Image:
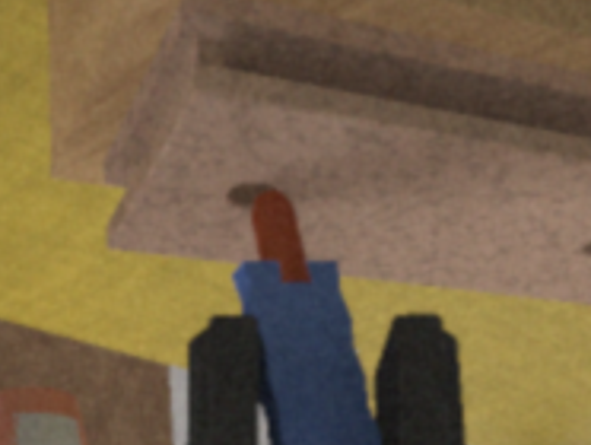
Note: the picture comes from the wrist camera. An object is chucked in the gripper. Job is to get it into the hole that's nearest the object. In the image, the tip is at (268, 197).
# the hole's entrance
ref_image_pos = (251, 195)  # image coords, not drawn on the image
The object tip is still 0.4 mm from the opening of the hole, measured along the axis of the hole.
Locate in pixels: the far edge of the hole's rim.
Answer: (252, 207)

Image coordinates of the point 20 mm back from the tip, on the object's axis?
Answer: (301, 341)

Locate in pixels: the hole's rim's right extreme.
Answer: (275, 193)

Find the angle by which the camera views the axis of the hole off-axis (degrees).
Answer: 60

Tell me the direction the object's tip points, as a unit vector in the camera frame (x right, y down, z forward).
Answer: [-0.19, -0.93, 0.31]

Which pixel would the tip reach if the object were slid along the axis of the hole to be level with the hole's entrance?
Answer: (268, 195)

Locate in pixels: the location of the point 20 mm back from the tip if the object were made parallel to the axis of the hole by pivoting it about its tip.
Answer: (282, 344)

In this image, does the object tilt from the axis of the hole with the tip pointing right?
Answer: no

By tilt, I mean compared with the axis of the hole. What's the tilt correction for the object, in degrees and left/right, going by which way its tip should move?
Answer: 7° right
